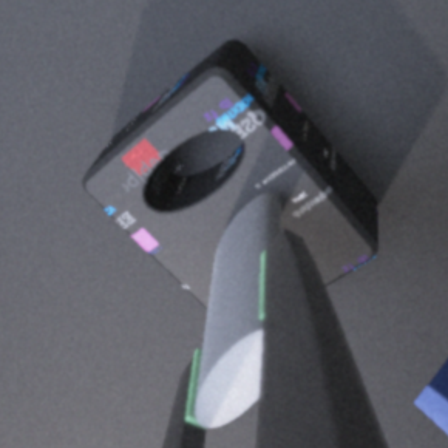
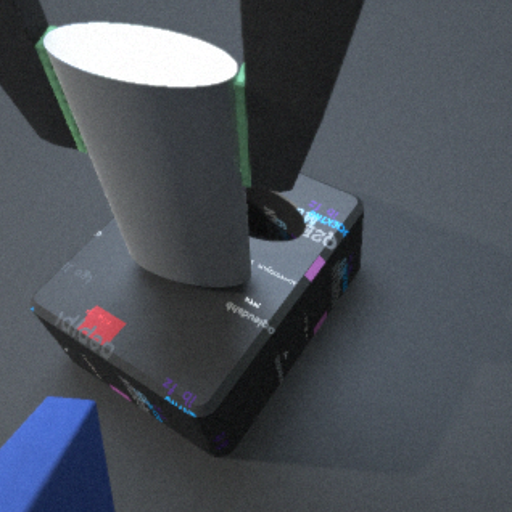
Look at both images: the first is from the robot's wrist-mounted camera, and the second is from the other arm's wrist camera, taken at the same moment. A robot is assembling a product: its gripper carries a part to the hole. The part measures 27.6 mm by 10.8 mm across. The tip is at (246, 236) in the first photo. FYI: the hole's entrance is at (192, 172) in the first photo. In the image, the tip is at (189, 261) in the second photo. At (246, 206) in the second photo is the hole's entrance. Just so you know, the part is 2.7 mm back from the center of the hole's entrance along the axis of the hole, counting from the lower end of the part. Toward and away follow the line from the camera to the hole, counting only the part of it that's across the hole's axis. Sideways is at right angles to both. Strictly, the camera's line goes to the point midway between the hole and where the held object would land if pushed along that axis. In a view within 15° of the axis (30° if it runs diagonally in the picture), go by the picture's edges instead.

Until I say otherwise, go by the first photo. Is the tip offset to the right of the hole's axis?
yes
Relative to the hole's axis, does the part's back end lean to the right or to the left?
right
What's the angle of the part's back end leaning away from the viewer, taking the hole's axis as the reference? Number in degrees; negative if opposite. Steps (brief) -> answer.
If it were straight, the part would be seen about 33° from end-on
It's seen about 29° from end-on
Its back end leans 33 - 29 = 4° toward the viewer, so its tip points away from the viewer
=> -4
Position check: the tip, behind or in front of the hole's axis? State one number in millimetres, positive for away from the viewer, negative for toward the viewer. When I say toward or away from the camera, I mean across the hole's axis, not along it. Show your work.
The first photo: tip at (246, 236), hole at (192, 172)
The second photo: tip at (189, 261), hole at (246, 206)
Let g be the gap along the axis, d the offset away from the first photo's camera, and s the offset to the right in the first photo
s ≈ 18.2 mm
In the first photo it looks 8.5 mm out along the axis: 0.5 g + 0.86 d - 0.09 s = 8.5
In the second photo it looks -9.6 mm out along the axis: 0.67 g + 0.17 d - 0.72 s = -9.6
Solving: g = 2.6 mm, d = 10.3 mm
=> 10.3
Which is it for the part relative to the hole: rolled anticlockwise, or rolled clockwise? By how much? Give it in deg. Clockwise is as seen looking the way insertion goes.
19° anticlockwise
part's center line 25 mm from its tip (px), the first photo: (243, 291)
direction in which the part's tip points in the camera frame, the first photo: [-0.02, -0.56, 0.83]
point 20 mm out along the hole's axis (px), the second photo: (234, 142)
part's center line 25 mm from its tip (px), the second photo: (172, 190)
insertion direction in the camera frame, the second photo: [0.08, 0.60, 0.80]
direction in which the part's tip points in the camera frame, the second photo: [0.00, 0.52, 0.85]
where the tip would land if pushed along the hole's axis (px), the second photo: (192, 268)
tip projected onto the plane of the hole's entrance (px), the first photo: (248, 230)
